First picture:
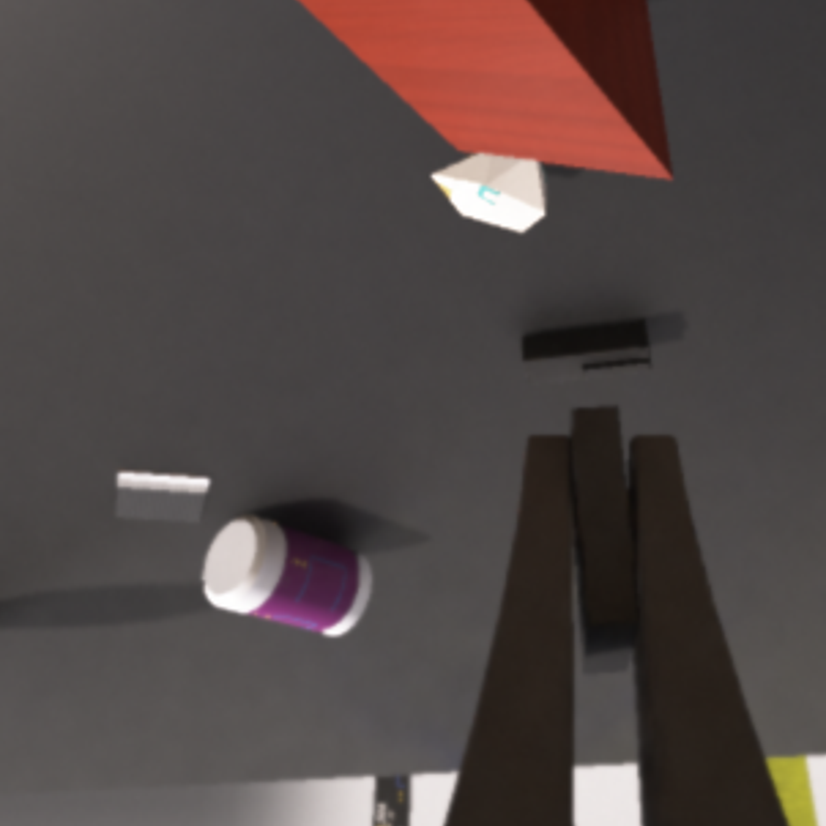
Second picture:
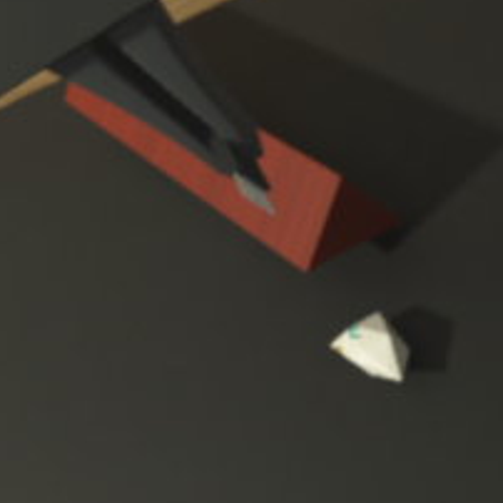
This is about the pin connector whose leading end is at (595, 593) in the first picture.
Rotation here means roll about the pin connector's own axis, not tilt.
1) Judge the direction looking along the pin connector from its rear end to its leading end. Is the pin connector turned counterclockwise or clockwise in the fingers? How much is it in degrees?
counterclockwise, 4 deg
